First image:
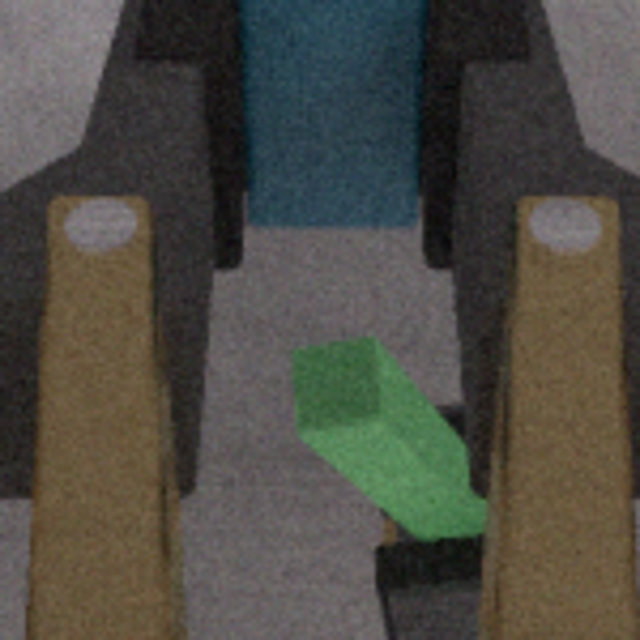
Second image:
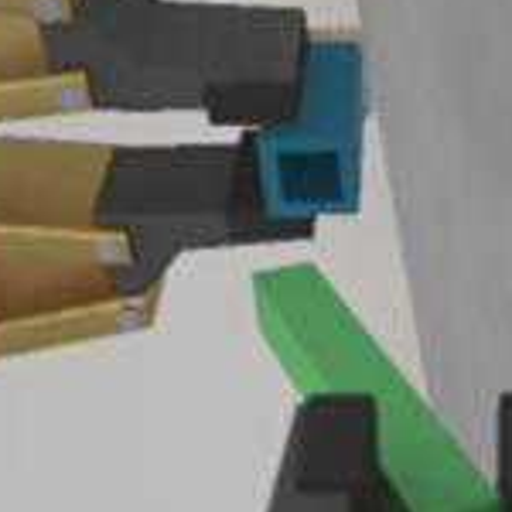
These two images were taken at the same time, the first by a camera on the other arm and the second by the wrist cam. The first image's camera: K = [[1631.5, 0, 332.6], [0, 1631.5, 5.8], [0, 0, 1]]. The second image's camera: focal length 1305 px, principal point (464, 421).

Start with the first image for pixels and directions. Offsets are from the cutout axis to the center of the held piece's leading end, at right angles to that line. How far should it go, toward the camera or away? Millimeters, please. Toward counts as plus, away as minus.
-2.0 mm

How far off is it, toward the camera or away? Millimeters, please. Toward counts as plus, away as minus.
+2.0 mm

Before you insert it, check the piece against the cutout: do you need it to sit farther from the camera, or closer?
Farther

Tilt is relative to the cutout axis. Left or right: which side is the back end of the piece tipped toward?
Right

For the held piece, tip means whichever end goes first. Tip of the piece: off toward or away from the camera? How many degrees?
Toward, 21°

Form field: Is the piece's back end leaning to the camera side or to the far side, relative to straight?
The back end leans 21° to the far side.
